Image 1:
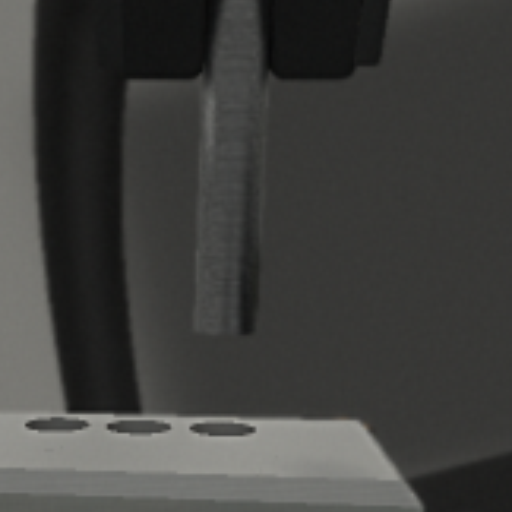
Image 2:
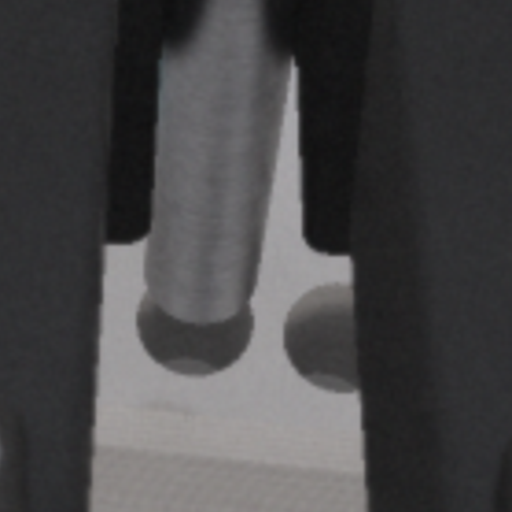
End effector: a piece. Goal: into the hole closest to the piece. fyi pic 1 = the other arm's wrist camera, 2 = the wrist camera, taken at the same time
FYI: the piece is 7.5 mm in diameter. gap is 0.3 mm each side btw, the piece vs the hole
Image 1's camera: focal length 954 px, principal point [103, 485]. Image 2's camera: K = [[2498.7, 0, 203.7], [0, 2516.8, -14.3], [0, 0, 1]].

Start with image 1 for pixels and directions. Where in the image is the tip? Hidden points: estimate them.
[225, 331]
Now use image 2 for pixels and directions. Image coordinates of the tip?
[201, 270]
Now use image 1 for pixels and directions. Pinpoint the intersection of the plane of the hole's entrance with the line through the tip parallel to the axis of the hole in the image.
[222, 426]
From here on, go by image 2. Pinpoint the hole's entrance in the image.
[195, 320]
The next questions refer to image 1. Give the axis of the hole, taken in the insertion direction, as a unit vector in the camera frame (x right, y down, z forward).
[0.00, 0.96, 0.28]
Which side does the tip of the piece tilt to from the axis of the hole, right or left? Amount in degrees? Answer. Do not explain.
0 degrees
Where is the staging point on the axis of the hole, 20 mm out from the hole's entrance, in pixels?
[228, 259]
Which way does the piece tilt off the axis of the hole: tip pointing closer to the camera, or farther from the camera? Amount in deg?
0 degrees
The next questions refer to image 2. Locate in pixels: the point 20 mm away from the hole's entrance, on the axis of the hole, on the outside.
[209, 192]
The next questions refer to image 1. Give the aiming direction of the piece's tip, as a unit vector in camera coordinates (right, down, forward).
[0.00, 0.96, 0.28]
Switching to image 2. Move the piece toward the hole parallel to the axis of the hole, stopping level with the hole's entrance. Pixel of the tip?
[193, 340]
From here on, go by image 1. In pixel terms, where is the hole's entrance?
[222, 428]
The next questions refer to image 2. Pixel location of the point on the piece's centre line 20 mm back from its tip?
[217, 125]
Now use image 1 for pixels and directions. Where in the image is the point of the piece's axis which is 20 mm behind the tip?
[232, 154]
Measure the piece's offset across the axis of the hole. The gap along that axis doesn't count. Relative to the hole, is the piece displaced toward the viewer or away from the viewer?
Away from the viewer
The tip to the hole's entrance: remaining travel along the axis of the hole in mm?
11.6 mm
